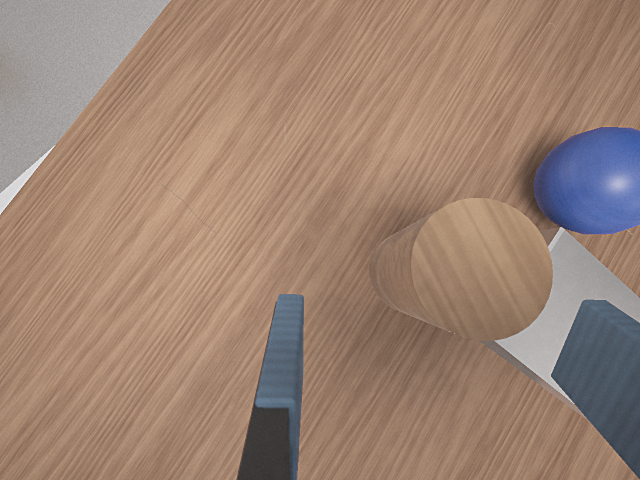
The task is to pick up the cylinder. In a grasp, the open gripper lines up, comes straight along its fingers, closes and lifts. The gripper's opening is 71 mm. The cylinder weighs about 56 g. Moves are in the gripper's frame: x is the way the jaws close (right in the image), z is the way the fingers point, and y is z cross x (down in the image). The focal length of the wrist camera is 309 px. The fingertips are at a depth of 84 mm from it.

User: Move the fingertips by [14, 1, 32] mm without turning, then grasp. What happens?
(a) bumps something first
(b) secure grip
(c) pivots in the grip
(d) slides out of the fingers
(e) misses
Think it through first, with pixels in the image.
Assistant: Open fingertips: [345, 280] and [537, 284]
Their height above the table: 44 mm
Way in: clear.
The fingers overlap it by 29 mm from their tips.
Width at the pads: 41 mm
Once gripped, the pads press on it head-on.
Weight: about 56 g
Center of mass: [436, 270]
The pads can hold that.
Answer: b
